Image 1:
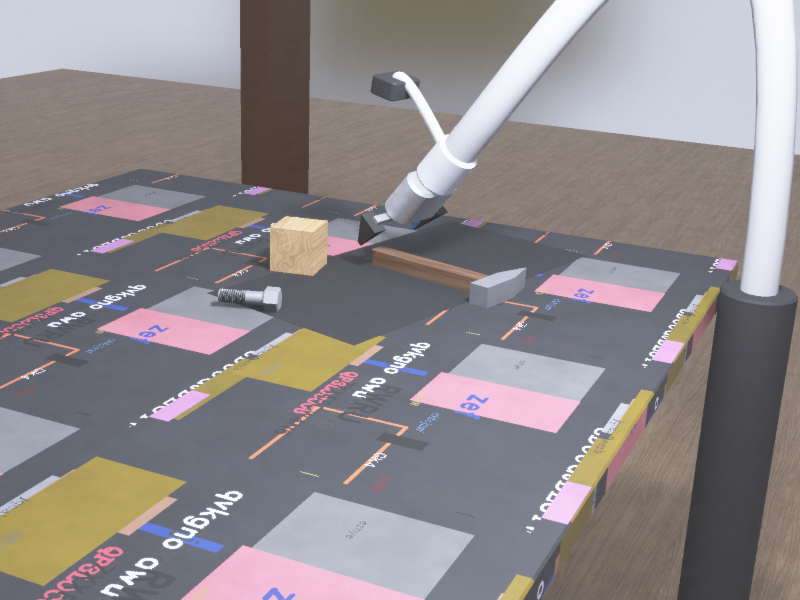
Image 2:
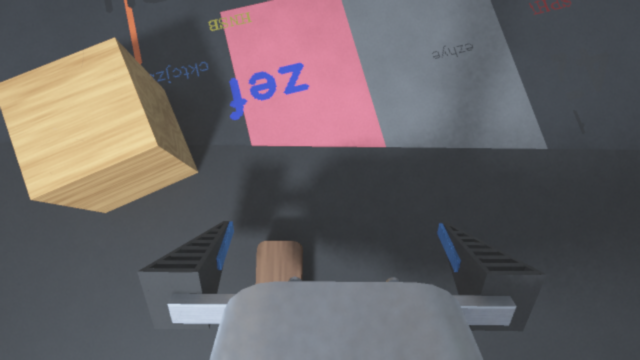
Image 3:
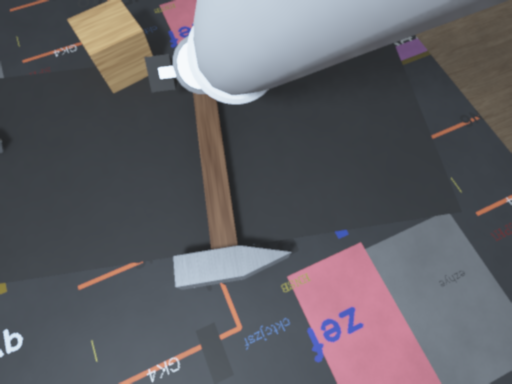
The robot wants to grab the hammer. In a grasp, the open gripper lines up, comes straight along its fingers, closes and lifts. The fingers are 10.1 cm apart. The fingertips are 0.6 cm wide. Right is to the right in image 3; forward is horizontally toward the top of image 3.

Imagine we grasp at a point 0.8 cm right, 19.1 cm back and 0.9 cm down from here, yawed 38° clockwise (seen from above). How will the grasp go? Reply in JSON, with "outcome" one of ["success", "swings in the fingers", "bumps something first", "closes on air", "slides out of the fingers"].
{"outcome": "slides out of the fingers"}
